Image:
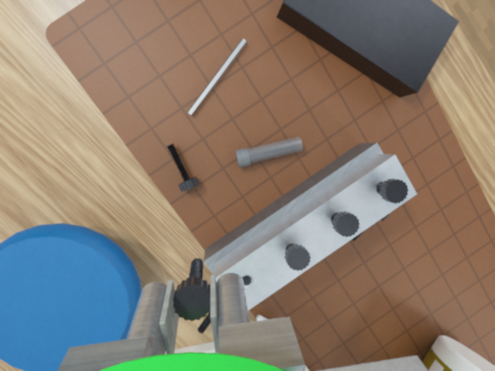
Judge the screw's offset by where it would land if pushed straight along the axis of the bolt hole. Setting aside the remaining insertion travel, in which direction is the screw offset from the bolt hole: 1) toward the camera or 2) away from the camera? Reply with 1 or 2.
1

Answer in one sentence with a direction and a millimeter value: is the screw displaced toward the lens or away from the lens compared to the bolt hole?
It is displaced 29.3 mm toward the lens.

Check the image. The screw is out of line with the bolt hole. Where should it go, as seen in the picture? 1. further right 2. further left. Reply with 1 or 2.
1

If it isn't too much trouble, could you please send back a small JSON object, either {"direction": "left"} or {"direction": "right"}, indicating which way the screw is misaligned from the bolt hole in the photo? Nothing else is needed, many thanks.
{"direction": "left"}

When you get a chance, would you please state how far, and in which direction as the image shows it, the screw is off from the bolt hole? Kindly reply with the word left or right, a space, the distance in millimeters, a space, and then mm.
left 26.3 mm
